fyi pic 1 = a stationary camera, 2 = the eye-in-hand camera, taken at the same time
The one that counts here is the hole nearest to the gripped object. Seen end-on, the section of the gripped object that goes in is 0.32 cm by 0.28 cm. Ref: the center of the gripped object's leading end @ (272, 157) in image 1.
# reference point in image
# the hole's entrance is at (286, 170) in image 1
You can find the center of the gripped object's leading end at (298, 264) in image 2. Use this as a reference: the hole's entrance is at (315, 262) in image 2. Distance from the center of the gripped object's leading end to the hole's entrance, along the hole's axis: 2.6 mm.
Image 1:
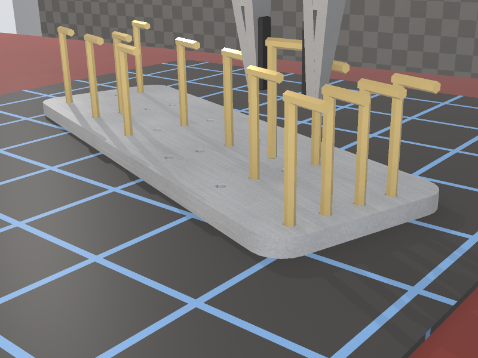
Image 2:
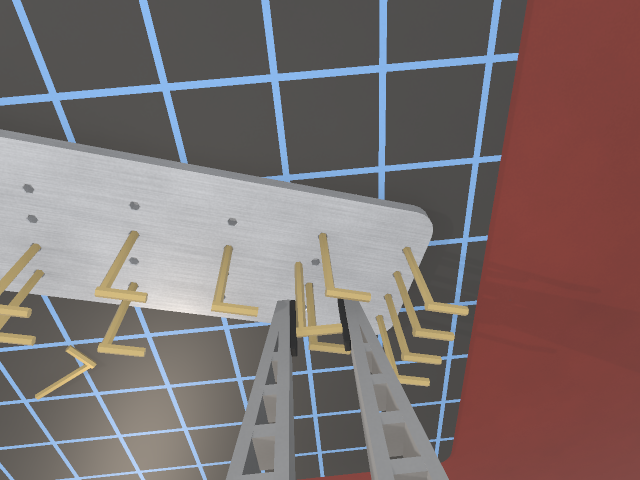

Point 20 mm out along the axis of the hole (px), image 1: (286, 109)
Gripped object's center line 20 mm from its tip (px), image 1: (272, 97)
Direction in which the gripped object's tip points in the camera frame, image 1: [0.01, 0.94, 0.34]
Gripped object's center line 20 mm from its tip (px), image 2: (299, 297)
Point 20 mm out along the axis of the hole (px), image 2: (319, 294)
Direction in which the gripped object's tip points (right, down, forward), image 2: [-0.07, -0.53, 0.84]
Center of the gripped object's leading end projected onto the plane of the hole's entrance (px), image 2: (298, 260)
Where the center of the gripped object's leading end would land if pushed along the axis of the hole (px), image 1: (272, 164)

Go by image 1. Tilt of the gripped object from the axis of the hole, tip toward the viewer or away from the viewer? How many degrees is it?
0 degrees

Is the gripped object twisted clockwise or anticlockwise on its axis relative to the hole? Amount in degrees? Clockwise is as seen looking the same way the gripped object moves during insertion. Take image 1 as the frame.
Unclear from this view: probably between 12 degrees anticlockwise and 45 degrees anticlockwise. A closer look or another angle would help.

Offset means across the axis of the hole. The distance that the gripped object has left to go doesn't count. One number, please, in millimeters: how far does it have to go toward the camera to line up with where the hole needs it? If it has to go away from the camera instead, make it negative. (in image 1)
+5.4 mm
